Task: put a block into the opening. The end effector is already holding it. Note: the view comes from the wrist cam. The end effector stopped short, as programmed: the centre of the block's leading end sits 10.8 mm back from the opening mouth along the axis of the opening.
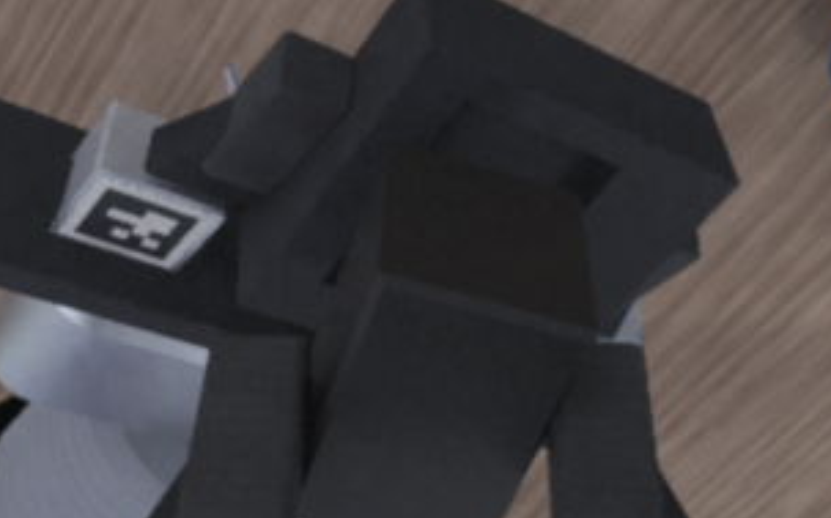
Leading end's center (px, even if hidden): [438, 276]
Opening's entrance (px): [469, 225]
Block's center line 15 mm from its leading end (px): [435, 365]
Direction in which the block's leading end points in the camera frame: [-0.06, -0.50, 0.86]
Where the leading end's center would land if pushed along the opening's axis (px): [430, 209]
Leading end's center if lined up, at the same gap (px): [479, 292]
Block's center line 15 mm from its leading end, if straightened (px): [450, 384]

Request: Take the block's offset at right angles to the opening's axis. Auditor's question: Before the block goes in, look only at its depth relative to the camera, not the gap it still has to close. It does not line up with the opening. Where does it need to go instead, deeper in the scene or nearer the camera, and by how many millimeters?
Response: Deeper in the scene, 3 mm

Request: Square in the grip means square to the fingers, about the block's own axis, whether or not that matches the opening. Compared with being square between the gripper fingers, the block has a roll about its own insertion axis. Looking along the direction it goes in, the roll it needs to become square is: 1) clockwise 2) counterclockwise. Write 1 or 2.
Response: 2

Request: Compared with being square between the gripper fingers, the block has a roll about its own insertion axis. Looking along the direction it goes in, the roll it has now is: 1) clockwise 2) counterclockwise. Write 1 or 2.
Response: 1

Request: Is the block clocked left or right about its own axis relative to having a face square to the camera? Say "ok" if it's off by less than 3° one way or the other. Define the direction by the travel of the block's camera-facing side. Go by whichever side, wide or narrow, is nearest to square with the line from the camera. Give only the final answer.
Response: Right

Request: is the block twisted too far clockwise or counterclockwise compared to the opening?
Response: counterclockwise

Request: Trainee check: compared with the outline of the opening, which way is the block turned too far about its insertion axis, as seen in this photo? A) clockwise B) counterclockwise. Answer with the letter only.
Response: B

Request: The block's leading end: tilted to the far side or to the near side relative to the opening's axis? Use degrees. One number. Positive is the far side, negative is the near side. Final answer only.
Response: 11

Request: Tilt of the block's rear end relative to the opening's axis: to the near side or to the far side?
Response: Near side

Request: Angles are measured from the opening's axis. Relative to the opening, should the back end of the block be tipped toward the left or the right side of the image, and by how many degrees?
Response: Toward the right side, 5 degrees
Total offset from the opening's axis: 6 mm
